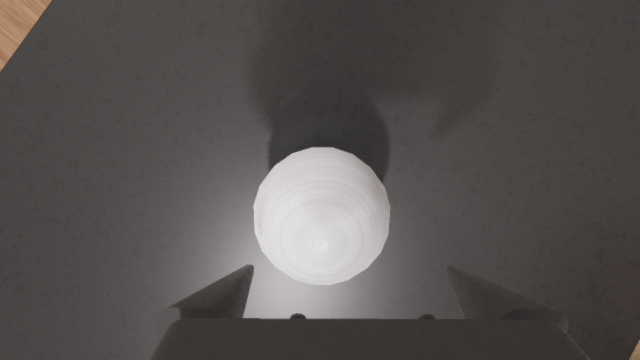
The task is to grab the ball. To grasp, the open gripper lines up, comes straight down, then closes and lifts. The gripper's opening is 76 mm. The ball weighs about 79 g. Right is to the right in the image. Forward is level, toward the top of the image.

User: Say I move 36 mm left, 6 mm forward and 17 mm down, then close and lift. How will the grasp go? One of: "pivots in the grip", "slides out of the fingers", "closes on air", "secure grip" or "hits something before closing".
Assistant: hits something before closing
